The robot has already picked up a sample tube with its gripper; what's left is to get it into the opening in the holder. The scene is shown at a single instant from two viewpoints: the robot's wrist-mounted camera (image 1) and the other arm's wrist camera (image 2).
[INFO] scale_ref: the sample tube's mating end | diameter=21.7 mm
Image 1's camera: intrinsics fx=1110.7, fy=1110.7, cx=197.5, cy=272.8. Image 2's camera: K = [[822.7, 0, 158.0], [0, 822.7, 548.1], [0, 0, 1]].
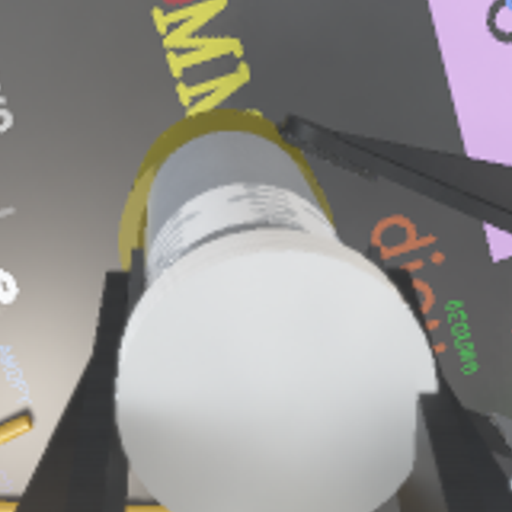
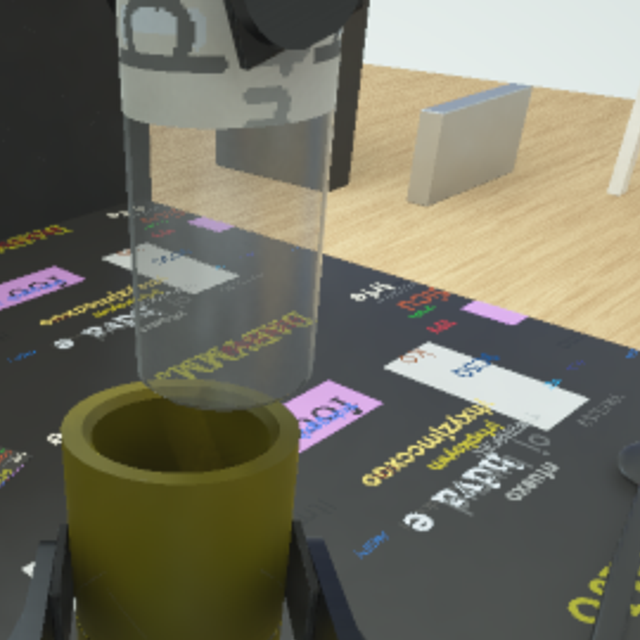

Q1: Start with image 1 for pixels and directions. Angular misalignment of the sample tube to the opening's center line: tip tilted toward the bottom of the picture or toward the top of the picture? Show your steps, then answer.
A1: Tip at (228, 210)
50 mm back along its center line: (264, 352)
If it were straight, that would be at (236, 321)
The difference has a component of 30.8 px toward the bottom of the picture
At about 10.58 px/mm, that's 30.8 / 10.58 = 2.9 mm
Its back end leans asin(2.9 / 50) = 3° that way, so its tip points toward the top of the picture
So: Up

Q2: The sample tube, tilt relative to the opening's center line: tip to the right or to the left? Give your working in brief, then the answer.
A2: Tip at (228, 210)
50 mm back along its center line: (264, 352)
If it were straight, that would be at (236, 321)
The difference has a component of 27.6 px to the right
At about 11.11 px/mm, that's 27.6 / 11.11 = 2.5 mm
Its back end leans asin(2.5 / 50) = 3° that way, so its tip points to the left
So: Left

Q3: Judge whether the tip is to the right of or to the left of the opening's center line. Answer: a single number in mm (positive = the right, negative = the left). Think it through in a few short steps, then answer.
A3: Tip at (228, 210), opening at (226, 244)
Gap along the axis ≈ 6.0 mm
Pushed straight in, it lands at (227, 201)
Its miss has a component of 0.4 px to the right
Scale that way ≈ 7.19 px/mm
Offset = 0.4 / 7.19 = 0.1 mm
So: 0.1

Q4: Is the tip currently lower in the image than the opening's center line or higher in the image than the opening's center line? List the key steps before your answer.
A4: Tip at (228, 210), opening at (226, 244)
Gap along the axis ≈ 6.0 mm
Pushed straight in, it lands at (227, 201)
Its miss has a component of 42.6 px toward the top of the picture
Scale that way ≈ 7.03 px/mm
Offset = 42.6 / 7.03 = 6.1 mm
So: Higher
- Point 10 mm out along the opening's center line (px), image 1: (228, 261)
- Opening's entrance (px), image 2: (180, 425)
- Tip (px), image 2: (224, 372)
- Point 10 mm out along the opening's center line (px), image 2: (181, 349)
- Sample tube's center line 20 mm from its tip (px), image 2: (226, 206)
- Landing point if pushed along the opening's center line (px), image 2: (222, 416)

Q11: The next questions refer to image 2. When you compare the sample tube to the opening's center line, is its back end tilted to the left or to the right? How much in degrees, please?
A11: Left, 2 degrees
